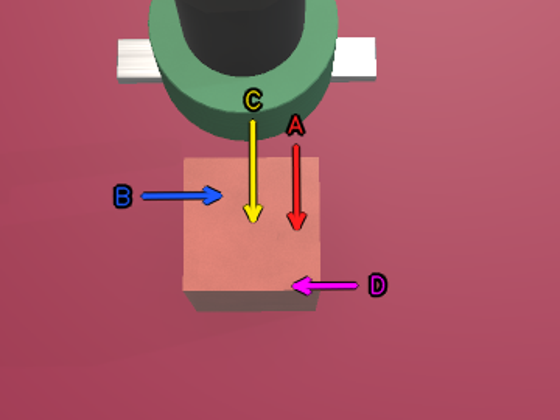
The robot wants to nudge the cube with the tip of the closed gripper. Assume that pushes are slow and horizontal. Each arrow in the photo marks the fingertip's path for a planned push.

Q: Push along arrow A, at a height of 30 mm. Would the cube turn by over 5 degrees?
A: Yes.
